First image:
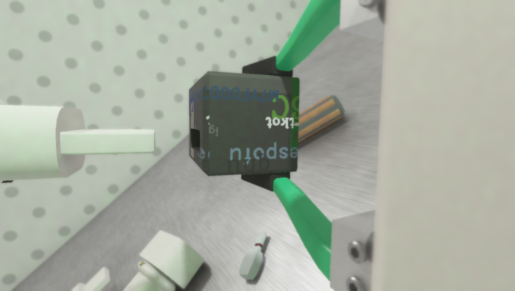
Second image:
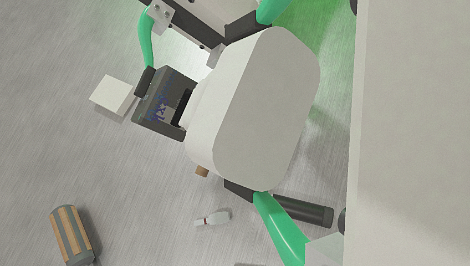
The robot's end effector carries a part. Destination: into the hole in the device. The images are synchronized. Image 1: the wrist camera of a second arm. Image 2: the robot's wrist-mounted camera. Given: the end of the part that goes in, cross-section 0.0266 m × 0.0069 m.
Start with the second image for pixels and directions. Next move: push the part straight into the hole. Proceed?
Yes. It's lined up and straight, so push it straight in.
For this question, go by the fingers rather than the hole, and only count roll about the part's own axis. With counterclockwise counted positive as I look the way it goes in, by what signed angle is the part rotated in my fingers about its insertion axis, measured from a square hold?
-25.6°
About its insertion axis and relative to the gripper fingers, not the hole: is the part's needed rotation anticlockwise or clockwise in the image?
anticlockwise
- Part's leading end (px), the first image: [154, 140]
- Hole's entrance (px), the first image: [194, 139]
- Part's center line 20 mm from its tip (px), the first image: [92, 140]
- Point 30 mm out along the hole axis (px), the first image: [107, 140]
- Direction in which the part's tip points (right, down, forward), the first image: [0.94, -0.01, 0.33]
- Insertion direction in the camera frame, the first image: [0.94, -0.01, 0.34]
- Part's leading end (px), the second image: [190, 108]
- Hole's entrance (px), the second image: [183, 108]
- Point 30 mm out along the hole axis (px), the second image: [199, 108]
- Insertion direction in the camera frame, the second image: [-0.50, -0.09, 0.86]
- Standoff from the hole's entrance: 14.4 mm
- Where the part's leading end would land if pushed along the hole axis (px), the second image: [183, 108]
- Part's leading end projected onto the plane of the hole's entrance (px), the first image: [194, 139]
